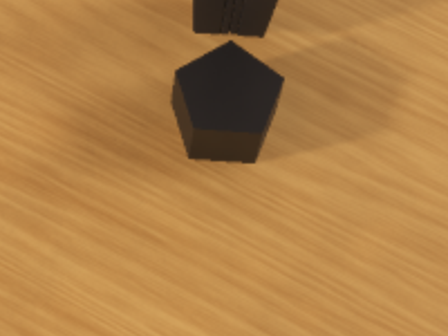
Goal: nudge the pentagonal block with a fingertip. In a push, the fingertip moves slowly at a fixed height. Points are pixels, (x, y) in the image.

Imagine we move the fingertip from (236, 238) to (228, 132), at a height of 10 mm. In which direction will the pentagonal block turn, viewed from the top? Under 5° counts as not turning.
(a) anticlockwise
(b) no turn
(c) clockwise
b
